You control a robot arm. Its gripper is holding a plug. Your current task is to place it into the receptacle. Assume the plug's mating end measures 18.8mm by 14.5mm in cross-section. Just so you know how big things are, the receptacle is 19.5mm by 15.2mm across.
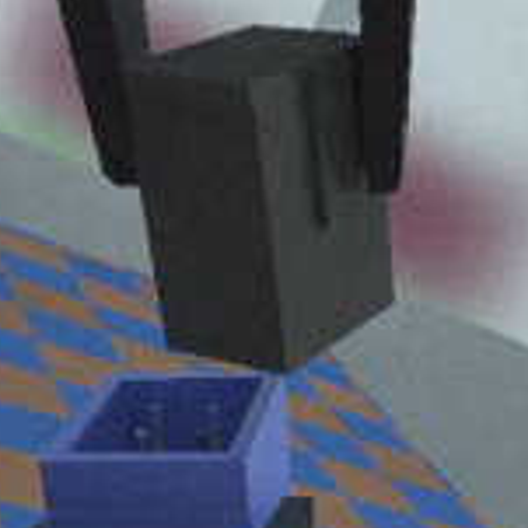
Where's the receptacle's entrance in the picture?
(171, 412)
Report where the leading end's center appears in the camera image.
(284, 327)
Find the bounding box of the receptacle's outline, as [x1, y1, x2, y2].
[64, 378, 263, 452]
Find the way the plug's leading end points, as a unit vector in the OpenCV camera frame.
[0.03, 0.87, 0.49]
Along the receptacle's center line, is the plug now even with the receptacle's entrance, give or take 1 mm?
no
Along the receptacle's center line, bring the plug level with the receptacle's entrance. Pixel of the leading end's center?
(289, 395)
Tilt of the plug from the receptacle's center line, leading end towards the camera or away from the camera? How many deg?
away, 5 deg
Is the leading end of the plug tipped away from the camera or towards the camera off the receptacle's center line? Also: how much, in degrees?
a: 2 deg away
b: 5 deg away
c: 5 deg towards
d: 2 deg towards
b
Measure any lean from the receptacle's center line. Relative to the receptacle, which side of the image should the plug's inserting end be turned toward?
Left
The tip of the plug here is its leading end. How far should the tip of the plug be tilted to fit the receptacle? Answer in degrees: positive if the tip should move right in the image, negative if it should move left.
-3°
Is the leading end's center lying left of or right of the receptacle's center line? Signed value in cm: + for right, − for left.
1.19
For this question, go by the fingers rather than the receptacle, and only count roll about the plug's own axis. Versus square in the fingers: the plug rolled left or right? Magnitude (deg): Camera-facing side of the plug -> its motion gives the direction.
left, 28 deg
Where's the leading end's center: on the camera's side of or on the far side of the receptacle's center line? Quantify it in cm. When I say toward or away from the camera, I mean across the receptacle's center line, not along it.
far side, 0.21 cm
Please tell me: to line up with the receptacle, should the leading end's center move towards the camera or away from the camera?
towards
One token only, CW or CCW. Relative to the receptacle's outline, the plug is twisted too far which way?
CW
